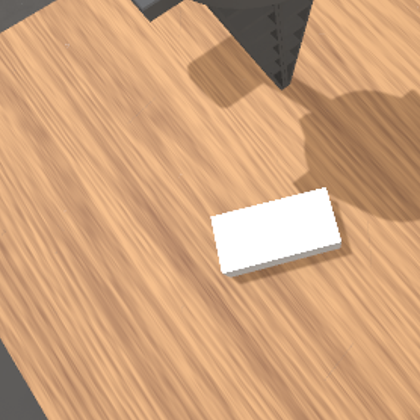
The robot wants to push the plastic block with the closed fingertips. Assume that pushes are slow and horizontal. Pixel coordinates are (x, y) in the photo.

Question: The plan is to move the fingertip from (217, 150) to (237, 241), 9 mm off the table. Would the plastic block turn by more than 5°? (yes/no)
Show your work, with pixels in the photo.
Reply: In the photo, it goes mostly down.
The center of mass is at (277, 232).
The push's line passes left of the center of mass.
Pushing down, left of the center of mass, turns it counterclockwise.
Answer: yes
